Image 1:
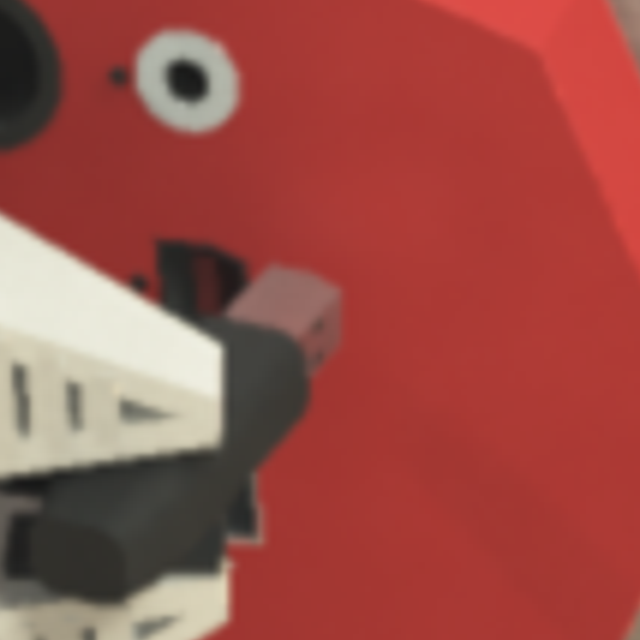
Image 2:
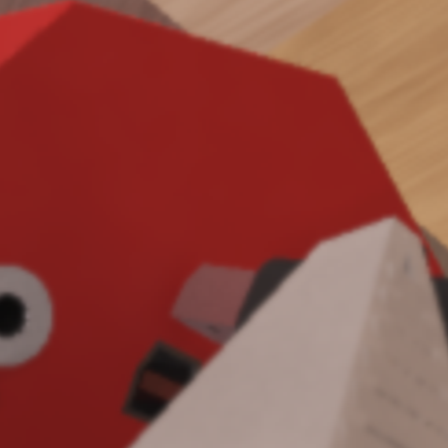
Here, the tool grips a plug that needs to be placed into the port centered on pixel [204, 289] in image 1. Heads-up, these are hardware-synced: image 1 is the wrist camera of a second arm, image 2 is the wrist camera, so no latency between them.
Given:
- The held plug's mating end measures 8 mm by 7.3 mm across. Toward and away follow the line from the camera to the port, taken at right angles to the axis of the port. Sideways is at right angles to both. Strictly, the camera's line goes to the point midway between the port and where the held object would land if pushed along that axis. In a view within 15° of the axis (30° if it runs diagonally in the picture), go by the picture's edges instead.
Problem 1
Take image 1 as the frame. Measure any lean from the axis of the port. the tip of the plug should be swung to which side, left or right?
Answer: left
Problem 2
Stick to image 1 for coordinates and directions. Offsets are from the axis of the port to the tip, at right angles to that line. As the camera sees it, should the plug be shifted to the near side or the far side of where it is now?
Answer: the far side
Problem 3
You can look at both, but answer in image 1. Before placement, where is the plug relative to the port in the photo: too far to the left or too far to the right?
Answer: It's too far to the right.
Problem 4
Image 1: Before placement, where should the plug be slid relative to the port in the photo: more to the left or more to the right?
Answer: It should be slid more to the left.
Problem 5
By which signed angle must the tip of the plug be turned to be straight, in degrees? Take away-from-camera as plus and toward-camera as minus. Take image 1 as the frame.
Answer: +3°
